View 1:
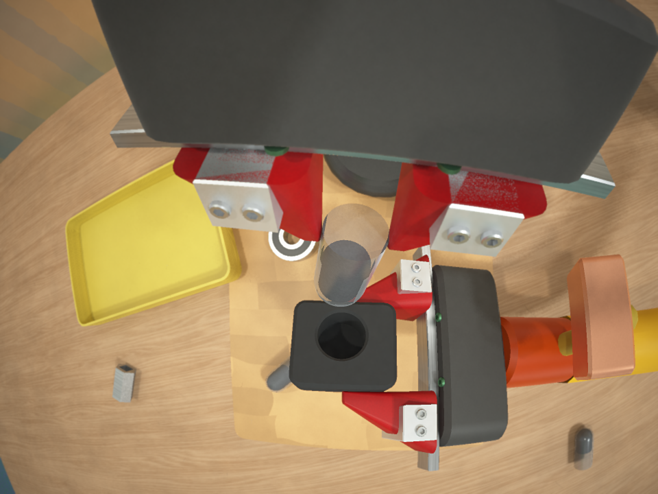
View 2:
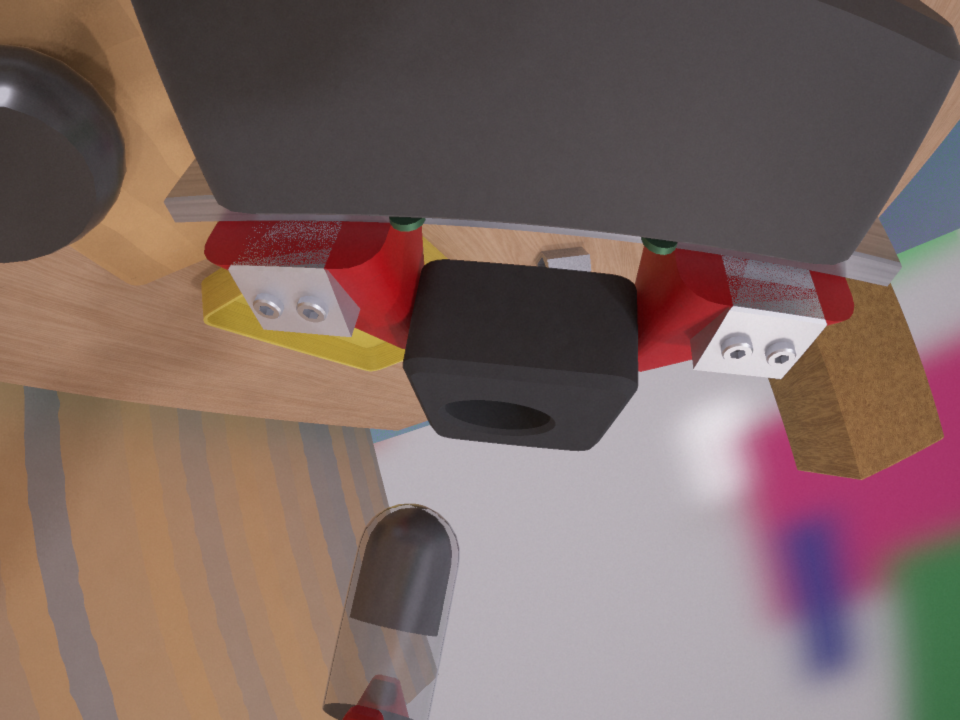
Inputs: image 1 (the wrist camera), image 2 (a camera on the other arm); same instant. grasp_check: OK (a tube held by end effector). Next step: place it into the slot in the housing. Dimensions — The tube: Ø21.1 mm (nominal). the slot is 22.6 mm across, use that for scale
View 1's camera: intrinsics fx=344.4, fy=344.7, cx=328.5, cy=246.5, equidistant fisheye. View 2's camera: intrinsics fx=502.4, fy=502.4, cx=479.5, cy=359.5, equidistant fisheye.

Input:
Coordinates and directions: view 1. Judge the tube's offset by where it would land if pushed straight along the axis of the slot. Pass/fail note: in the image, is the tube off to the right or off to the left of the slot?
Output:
Off to the left

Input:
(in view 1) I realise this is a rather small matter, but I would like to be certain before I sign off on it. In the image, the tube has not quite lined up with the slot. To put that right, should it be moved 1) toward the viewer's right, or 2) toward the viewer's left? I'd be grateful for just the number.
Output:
1

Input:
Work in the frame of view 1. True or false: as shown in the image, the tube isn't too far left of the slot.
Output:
False

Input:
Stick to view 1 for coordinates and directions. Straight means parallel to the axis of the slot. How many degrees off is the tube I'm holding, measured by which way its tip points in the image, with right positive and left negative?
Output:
-6.8°

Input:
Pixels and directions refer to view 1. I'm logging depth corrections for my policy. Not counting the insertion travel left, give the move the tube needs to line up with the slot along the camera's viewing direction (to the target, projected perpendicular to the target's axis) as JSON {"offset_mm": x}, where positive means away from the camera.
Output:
{"offset_mm": -14}

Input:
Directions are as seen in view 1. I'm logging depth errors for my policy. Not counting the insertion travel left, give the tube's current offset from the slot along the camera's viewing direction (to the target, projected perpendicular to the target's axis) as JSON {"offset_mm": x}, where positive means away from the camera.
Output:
{"offset_mm": 14}

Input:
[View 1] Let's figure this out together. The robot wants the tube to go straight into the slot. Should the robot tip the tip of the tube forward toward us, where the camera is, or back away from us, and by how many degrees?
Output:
Back away from us, 2.9 degrees.

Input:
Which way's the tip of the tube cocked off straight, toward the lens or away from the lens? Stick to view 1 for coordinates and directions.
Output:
Toward

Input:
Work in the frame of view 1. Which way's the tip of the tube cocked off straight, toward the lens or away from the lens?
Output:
Toward
